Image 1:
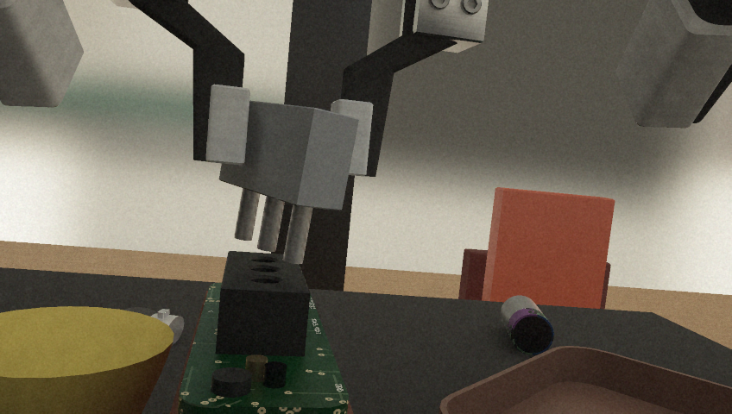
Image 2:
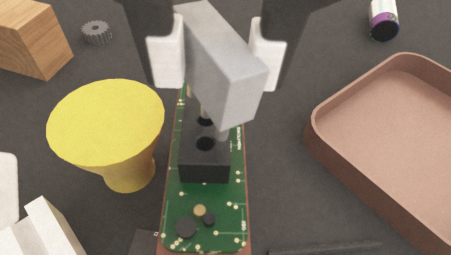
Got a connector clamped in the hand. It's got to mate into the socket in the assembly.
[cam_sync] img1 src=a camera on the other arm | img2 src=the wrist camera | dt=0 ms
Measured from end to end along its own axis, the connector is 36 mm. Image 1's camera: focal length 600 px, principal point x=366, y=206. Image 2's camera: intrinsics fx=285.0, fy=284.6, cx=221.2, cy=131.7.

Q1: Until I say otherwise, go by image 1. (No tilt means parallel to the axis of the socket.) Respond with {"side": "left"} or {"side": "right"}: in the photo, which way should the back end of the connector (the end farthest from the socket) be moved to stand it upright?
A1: {"side": "left"}

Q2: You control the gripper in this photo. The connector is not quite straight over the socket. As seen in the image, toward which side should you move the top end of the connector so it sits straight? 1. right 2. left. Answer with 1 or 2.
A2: 2

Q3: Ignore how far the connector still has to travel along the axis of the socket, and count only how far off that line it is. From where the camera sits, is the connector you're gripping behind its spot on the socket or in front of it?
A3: In front

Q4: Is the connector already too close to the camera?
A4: Yes
